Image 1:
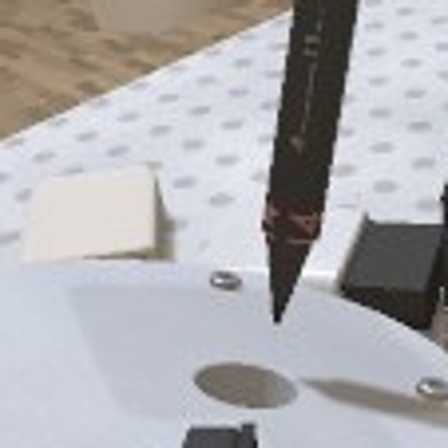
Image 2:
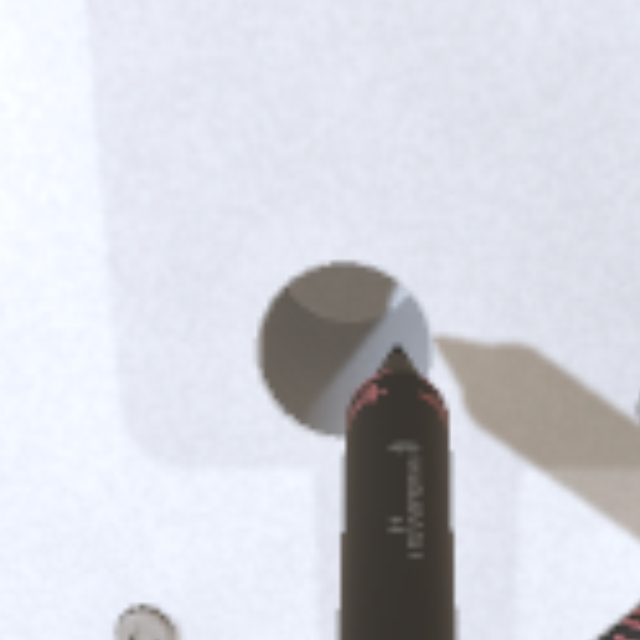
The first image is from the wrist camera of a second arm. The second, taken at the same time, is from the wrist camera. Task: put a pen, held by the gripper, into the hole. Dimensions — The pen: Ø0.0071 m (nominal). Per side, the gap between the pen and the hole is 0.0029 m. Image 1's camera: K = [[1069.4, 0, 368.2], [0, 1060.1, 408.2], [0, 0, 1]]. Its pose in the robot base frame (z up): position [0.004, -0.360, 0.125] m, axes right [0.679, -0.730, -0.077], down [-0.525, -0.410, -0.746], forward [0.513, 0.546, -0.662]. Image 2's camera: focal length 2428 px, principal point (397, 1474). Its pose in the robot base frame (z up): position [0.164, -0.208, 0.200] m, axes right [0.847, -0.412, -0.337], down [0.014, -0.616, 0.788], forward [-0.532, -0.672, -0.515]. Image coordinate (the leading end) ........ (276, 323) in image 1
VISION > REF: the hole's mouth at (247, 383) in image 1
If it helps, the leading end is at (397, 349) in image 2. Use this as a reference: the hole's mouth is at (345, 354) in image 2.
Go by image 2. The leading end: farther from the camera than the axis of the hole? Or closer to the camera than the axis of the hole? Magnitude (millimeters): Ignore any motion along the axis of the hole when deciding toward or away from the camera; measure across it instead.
3.3 mm closer
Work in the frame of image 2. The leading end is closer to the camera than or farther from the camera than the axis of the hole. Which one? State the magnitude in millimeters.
3.3 mm closer
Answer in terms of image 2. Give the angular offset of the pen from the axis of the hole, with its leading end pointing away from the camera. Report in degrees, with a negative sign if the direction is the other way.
0
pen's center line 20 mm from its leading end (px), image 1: (300, 167)
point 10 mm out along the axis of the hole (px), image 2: (343, 412)
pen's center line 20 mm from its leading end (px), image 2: (397, 475)
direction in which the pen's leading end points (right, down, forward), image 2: [0.00, -0.74, 0.68]
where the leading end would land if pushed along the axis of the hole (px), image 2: (397, 310)
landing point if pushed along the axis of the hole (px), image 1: (268, 372)
